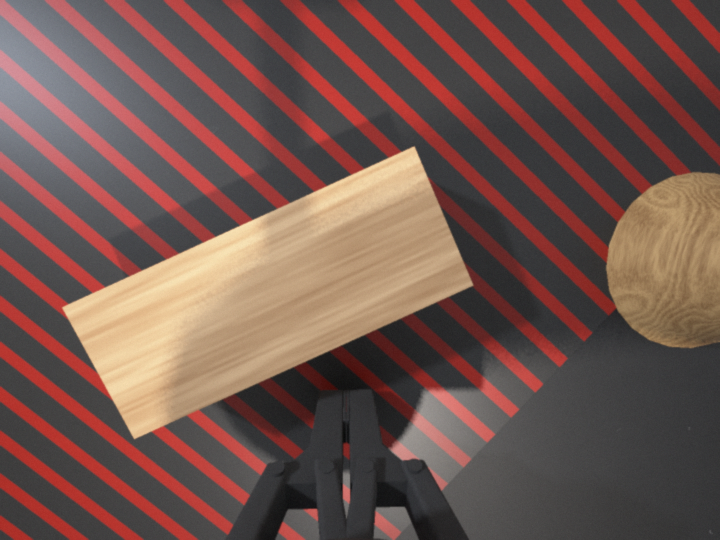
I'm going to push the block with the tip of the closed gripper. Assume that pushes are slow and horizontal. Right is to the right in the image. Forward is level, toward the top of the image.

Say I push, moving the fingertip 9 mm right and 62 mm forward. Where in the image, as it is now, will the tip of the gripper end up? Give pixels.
(368, 248)

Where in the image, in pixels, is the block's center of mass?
(280, 287)

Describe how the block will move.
It slides, and turns counterclockwise by about 25° (seen from above).
